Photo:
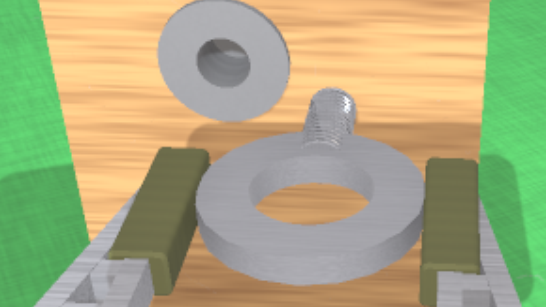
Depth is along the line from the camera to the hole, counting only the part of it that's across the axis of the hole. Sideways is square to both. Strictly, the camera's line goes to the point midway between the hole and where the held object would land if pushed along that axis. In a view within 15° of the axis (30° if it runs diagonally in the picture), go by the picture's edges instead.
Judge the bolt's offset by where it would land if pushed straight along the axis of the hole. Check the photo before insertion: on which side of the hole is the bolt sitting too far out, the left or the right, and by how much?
The right, 19.5 mm

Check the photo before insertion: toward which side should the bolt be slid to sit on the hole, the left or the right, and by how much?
The left, 19.5 mm
